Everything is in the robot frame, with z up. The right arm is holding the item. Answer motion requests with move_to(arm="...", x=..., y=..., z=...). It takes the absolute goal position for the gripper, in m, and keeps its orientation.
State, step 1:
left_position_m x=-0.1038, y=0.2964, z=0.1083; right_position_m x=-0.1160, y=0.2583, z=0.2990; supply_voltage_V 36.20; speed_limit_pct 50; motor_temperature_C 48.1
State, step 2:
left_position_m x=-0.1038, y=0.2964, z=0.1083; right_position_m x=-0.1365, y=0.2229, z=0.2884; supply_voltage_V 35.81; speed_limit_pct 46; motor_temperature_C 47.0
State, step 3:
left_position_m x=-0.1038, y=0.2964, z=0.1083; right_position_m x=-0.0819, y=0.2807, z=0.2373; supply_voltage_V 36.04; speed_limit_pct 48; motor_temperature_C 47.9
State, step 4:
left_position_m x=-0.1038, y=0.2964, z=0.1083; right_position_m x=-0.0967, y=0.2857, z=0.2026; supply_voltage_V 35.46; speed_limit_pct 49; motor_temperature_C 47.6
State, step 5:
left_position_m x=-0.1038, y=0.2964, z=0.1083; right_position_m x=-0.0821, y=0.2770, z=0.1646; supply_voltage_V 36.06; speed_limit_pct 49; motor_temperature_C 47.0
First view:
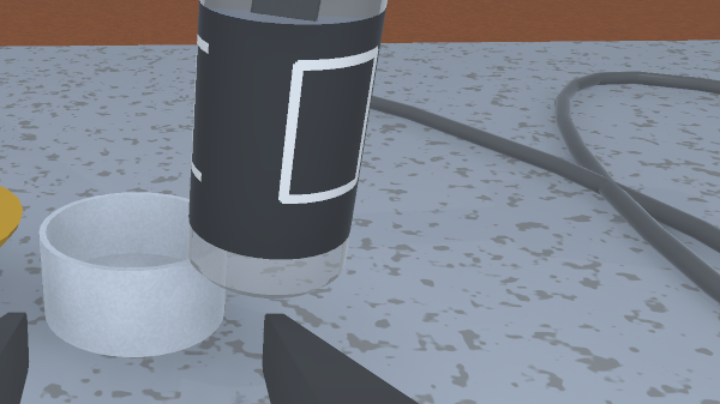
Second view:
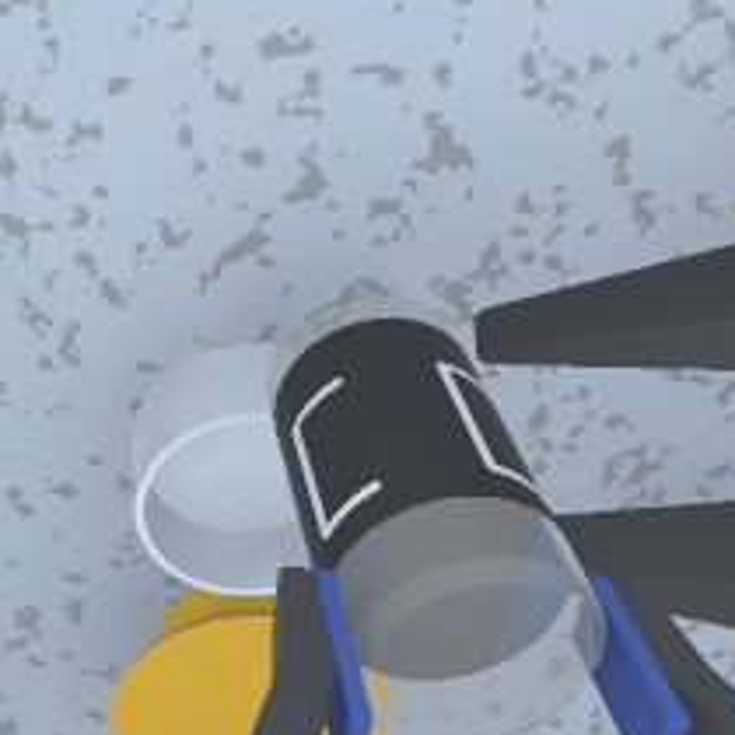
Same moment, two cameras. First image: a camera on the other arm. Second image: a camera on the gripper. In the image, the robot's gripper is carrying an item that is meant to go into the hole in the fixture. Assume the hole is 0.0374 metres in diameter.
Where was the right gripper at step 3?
x=-0.0819, y=0.2807, z=0.2373
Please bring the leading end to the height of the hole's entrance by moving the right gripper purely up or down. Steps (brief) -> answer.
Now at x=-0.0821, y=0.2770, z=0.1646
Move by x=0.0000, y=0.0000, z=-0.0008
x: -0.0821 + 0.0000 = -0.0821
y: 0.2770 + 0.0000 = 0.2770
z: 0.1646 - 0.0008 = 0.1638
So: move_to(arm="right", x=-0.0821, y=0.2770, z=0.1638)
